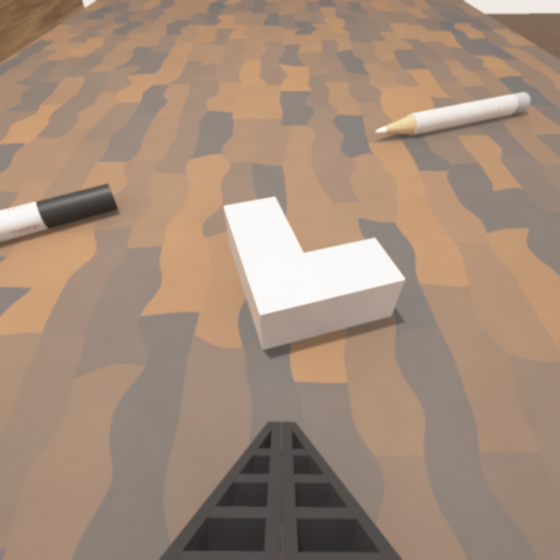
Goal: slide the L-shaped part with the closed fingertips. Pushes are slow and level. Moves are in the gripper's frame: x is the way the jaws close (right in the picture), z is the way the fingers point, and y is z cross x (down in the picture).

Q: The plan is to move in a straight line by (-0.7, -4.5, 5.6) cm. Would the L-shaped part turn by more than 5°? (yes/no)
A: yes

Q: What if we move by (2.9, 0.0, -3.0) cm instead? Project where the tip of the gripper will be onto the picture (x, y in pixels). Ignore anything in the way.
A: (397, 495)
